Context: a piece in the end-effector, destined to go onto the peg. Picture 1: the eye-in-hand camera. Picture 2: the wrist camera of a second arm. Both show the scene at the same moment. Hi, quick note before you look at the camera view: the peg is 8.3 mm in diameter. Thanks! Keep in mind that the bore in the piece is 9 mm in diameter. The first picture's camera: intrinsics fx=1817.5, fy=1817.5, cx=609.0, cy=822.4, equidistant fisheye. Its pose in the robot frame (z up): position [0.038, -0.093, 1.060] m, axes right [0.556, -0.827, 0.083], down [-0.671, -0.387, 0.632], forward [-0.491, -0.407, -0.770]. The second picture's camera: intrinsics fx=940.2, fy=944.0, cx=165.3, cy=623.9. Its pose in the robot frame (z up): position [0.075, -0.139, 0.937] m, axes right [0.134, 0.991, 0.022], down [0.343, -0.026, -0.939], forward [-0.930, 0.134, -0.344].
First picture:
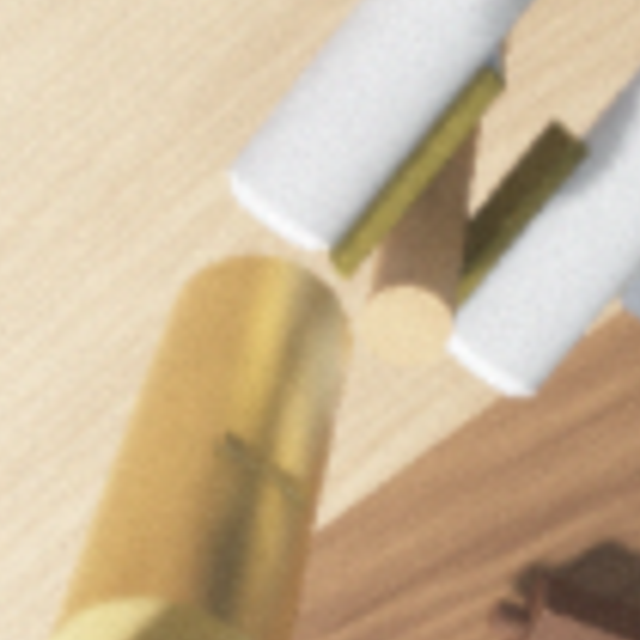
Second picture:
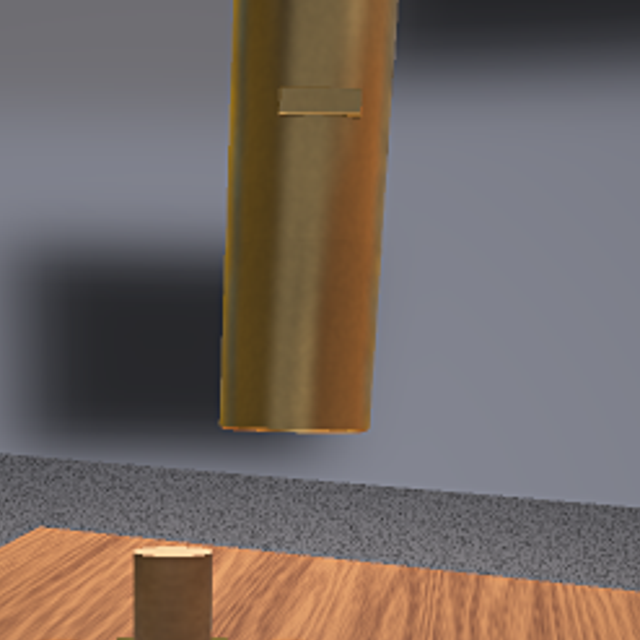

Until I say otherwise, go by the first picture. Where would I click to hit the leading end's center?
(259, 335)
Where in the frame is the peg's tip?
(406, 327)
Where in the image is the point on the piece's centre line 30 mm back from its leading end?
(197, 548)
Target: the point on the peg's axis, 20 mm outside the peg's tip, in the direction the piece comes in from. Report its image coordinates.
(384, 455)
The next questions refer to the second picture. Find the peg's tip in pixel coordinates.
(172, 551)
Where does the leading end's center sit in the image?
(293, 429)
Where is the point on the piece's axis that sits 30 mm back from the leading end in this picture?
(309, 109)
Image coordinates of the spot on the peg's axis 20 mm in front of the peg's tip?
(173, 351)
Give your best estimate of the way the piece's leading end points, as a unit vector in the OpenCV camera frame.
[-0.02, 0.97, 0.24]
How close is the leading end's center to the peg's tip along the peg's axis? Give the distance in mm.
12.4 mm
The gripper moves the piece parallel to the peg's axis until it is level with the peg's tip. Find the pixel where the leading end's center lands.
(290, 549)
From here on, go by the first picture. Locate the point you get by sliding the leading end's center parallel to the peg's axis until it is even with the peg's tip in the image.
(281, 263)
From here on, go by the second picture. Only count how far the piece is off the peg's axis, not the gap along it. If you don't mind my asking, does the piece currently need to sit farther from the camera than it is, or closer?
closer
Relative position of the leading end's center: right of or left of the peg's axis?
right
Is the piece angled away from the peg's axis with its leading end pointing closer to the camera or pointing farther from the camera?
farther
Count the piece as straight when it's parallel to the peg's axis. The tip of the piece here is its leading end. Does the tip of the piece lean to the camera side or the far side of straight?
It leans to the far side, by 2°.
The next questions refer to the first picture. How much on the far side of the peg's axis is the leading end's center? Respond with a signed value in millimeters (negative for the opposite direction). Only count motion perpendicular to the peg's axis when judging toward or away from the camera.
-3.7
